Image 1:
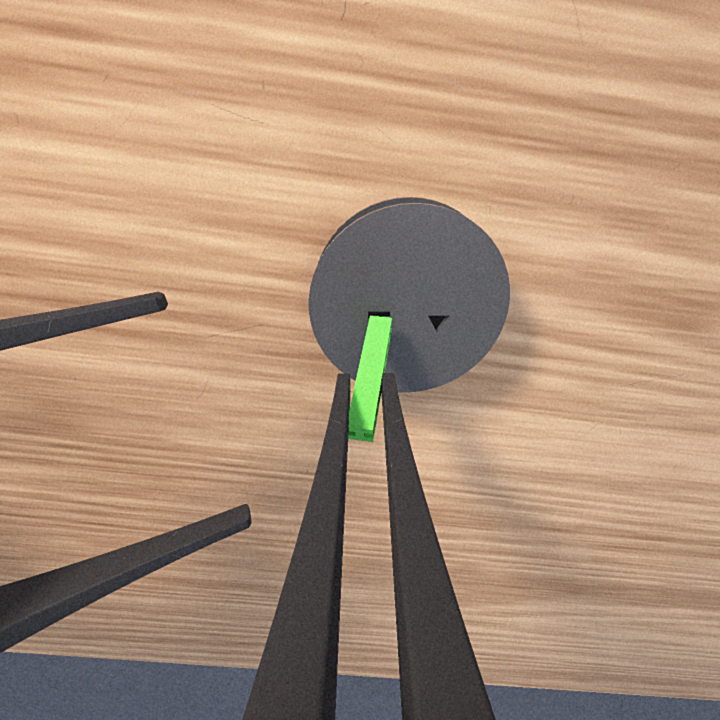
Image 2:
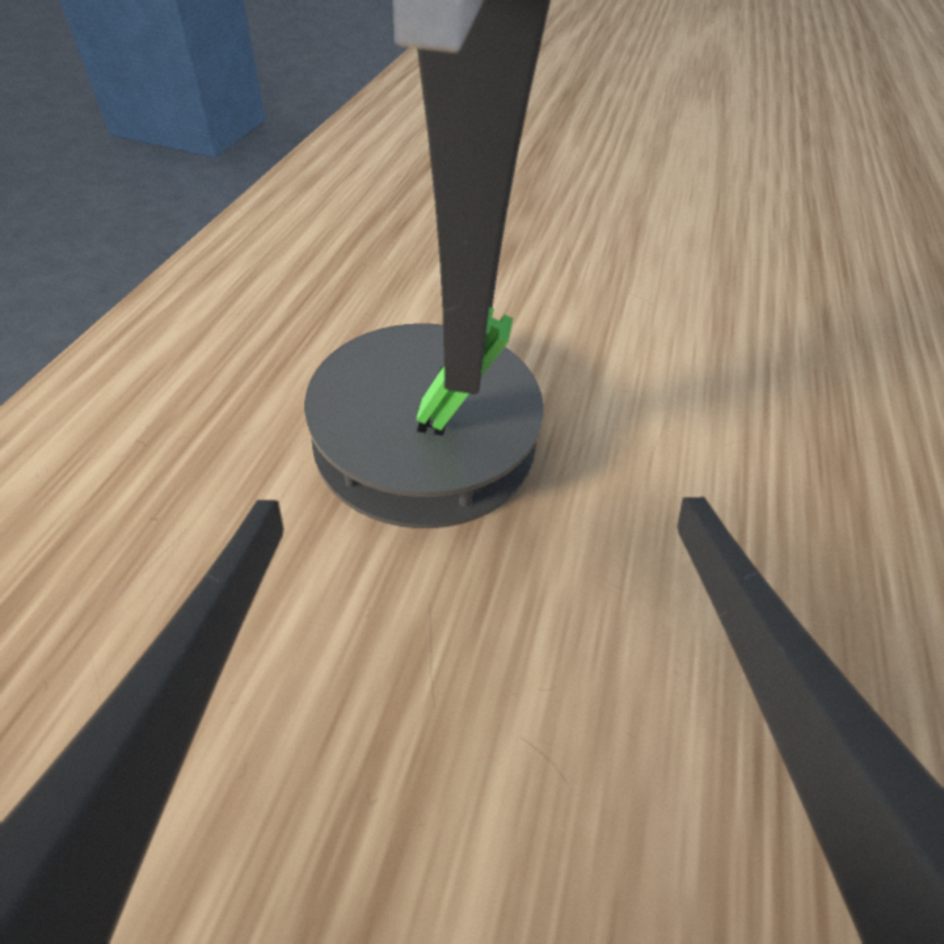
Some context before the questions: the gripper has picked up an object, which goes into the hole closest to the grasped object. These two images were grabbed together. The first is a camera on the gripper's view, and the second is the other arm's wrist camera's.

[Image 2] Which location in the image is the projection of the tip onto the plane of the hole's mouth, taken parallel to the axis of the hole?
[431, 422]
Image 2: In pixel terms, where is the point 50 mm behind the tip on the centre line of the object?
[484, 339]
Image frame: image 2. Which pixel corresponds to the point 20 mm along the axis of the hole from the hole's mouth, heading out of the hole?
[433, 386]
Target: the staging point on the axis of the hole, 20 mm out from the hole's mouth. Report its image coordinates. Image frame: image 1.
[380, 340]
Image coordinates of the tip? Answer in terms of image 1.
[380, 324]
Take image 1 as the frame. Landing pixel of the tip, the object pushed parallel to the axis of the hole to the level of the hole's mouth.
[380, 320]
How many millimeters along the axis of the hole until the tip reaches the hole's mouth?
4.6 mm
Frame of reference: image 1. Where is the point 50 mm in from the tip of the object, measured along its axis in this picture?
[363, 414]
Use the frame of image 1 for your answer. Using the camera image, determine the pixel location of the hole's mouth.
[379, 321]
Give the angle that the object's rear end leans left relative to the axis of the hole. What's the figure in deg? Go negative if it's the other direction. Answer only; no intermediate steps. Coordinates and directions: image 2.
-19
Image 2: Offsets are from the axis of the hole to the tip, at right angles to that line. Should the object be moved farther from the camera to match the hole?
No
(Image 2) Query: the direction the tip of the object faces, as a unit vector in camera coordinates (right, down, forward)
[-0.39, 0.39, 0.84]
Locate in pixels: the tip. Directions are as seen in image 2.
[431, 414]
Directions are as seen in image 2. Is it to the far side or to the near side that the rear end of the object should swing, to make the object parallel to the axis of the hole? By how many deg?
Far side, 14 degrees
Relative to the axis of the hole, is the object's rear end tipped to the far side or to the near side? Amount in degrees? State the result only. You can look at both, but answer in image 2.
Near side, 14 degrees
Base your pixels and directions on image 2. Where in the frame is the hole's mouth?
[432, 424]
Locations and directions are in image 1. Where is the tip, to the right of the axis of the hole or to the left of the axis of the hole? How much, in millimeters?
Right, 0.7 mm
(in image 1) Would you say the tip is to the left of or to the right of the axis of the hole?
Right
